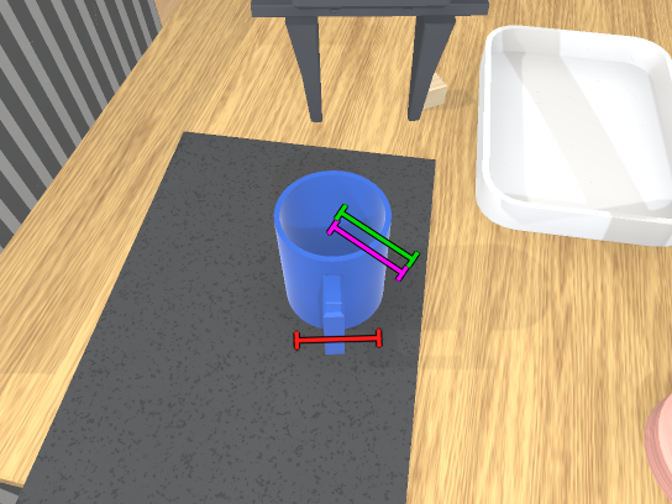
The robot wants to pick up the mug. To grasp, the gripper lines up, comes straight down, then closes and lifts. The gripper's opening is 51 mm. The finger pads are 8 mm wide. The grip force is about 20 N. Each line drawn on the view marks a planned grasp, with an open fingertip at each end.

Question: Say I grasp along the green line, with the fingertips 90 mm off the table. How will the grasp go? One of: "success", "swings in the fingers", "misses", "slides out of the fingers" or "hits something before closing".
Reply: misses
